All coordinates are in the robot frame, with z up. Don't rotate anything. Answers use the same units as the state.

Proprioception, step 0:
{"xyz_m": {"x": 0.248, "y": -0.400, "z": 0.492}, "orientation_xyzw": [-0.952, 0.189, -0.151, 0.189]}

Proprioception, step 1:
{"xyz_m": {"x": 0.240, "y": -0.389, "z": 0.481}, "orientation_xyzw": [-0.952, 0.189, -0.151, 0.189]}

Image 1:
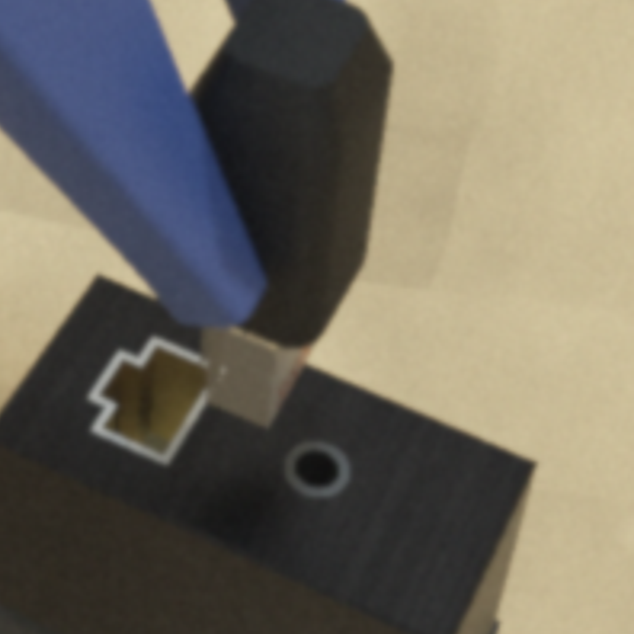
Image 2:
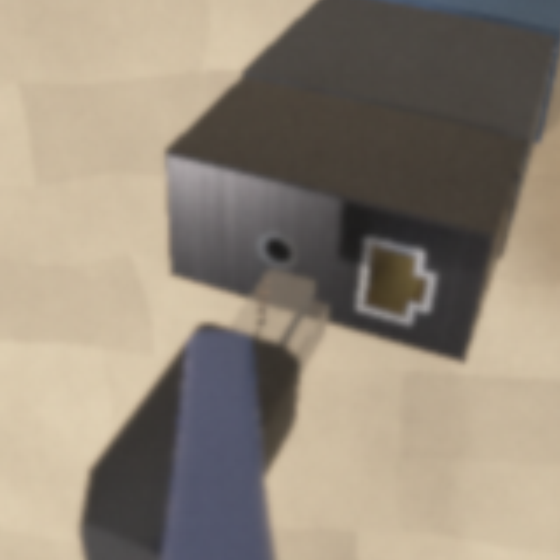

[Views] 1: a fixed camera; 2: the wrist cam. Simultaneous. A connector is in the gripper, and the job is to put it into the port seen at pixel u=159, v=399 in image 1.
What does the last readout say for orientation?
[-0.952, 0.189, -0.151, 0.189]
